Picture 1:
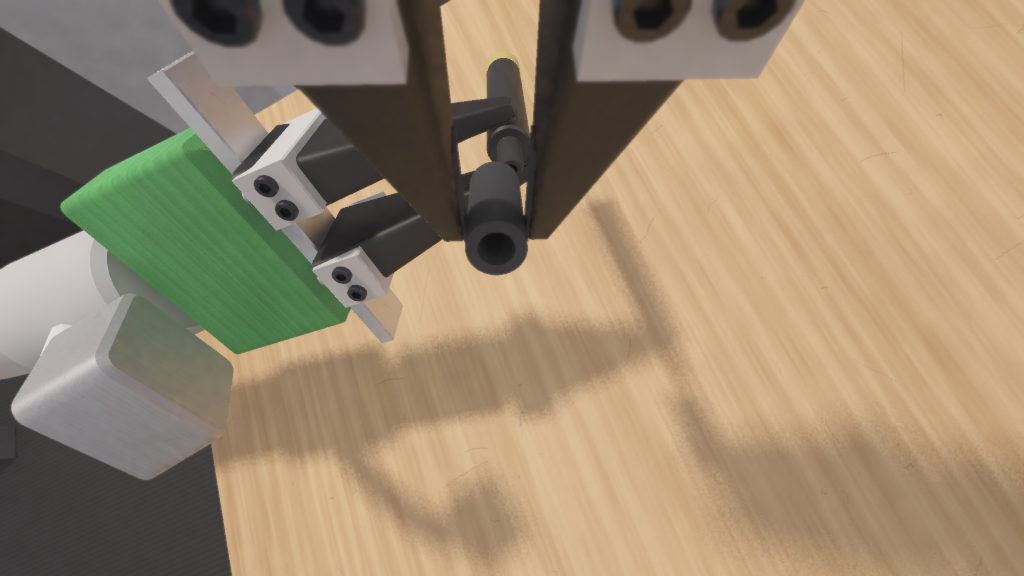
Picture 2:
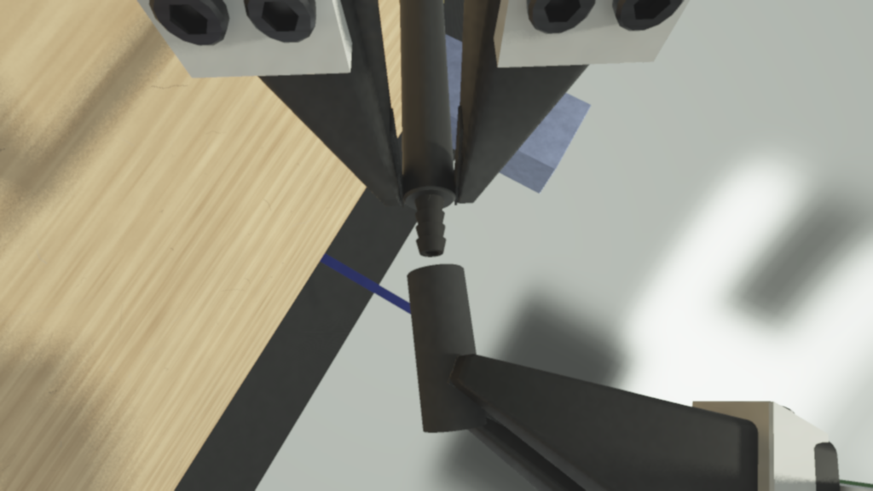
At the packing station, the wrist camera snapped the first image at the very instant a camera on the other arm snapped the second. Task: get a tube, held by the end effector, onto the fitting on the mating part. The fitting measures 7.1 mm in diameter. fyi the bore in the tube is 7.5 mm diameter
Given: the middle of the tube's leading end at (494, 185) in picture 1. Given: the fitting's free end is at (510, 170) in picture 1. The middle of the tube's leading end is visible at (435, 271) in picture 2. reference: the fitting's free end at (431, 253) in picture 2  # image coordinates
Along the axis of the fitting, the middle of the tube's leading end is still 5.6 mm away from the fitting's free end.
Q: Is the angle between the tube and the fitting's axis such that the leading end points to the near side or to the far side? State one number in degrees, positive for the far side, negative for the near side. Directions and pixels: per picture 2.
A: -2
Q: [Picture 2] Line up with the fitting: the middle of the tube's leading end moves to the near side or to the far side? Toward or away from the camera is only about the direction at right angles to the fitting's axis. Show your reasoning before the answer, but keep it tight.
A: Picture 2: leading end at (435, 271), fitting at (431, 253)
Picture 1: leading end at (494, 185), fitting at (510, 170)
Let g be the gap along the axis, d the offset away from picture 2's camera, and s the offset to the right in picture 2
s ≈ 0.7 mm
In picture 2 it looks 3.9 mm out along the axis: 0.95 g + 0.32 d = 3.9
In picture 1 it looks -4.3 mm across the axis (right is positive): 0.95 d - 0.32 s = -4.3
Solving: g = 5.6 mm, d = -4.3 mm
So: far side
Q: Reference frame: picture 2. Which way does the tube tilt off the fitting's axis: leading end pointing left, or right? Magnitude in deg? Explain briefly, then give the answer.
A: Leading end at (435, 271)
30 mm back along its center line: (454, 420)
If it were straight, that would be at (441, 422)
The difference has a component of 12.4 px right
At about 5.19 px/mm, that's 12.4 / 5.19 = 2.4 mm
Its tail end leans asin(2.4 / 30) = 5° that way, so its leading end points left
So: left, 5 degrees
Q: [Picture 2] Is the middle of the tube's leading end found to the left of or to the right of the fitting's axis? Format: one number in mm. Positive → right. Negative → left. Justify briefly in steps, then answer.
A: Leading end at (435, 271), fitting at (431, 253)
Gap along the axis ≈ 5.6 mm
Pushed straight on, it lands at (434, 247)
Its miss has a component of 3.0 px right
Scale that way ≈ 4.46 px/mm
Offset = 3.0 / 4.46 = 0.7 mm
So: 0.7
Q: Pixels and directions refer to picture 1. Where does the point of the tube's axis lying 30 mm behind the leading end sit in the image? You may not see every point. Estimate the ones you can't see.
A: (496, 246)
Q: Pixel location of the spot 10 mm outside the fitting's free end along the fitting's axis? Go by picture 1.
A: (512, 189)
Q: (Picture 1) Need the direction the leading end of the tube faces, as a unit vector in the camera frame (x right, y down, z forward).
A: [-0.04, -0.59, 0.80]
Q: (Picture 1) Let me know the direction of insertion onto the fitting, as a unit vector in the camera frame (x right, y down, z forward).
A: [-0.04, -0.66, 0.75]
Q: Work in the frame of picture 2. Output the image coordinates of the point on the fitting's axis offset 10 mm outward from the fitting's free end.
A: (433, 296)
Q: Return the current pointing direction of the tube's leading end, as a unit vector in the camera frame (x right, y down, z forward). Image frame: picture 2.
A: [-0.12, -0.95, 0.29]
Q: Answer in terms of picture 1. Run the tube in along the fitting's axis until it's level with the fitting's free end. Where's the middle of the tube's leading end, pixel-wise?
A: (494, 174)
